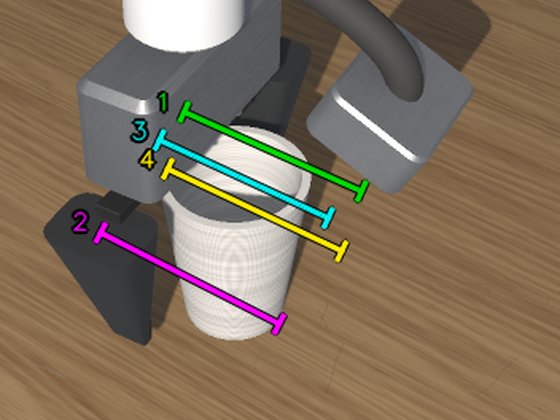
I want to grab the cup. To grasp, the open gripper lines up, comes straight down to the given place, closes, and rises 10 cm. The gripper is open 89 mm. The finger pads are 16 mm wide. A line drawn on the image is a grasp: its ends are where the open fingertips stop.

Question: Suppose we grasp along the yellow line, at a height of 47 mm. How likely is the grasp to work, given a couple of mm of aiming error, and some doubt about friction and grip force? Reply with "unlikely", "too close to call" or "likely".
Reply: likely
